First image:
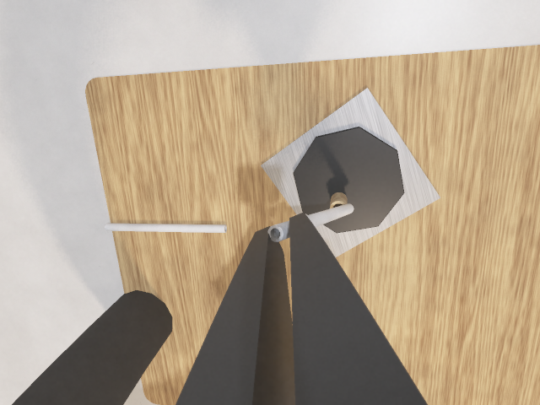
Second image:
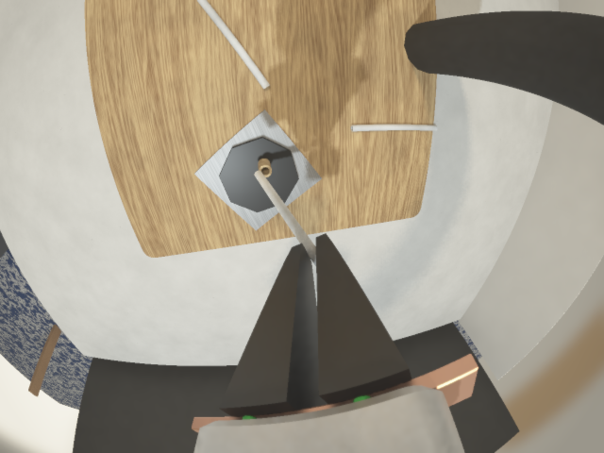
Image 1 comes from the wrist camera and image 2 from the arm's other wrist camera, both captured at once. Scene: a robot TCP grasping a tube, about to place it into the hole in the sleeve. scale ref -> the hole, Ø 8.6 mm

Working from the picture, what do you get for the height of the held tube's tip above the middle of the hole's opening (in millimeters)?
1.5 mm

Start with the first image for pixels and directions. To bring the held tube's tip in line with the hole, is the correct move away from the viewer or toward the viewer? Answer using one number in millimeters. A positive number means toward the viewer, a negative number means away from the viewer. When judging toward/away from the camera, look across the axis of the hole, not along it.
-0.9

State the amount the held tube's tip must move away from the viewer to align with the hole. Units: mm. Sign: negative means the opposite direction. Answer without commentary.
+0.9

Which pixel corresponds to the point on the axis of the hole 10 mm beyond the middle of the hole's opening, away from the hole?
x=338, y=213

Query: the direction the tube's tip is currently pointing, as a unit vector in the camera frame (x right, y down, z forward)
[0.46, -0.07, 0.88]

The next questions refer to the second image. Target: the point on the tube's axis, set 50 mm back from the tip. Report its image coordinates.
x=277, y=202

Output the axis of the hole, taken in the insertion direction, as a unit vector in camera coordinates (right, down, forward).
[-0.19, -0.53, 0.83]

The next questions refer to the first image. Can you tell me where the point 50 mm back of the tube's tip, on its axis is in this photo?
x=327, y=215

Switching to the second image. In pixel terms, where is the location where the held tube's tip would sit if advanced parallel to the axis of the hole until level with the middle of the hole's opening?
x=258, y=173

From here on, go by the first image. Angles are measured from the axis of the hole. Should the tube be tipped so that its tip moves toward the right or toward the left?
Its tip should move toward the left.

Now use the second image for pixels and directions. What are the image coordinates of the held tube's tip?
x=258, y=173

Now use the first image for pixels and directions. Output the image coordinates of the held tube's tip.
x=348, y=208

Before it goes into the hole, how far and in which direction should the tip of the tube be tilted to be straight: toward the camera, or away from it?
13° toward the camera

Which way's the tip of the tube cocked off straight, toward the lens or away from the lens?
Away

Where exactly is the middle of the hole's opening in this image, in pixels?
x=338, y=209

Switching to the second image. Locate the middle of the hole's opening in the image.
x=265, y=171

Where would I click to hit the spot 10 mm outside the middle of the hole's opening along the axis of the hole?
x=265, y=174

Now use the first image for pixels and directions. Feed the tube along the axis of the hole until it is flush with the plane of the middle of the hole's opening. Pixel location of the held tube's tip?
x=348, y=208

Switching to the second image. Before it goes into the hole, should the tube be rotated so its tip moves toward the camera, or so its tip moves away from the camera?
It should be rotated so its tip moves away from the camera.

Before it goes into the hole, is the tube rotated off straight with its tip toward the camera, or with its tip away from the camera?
It's rotated with its tip toward the camera.
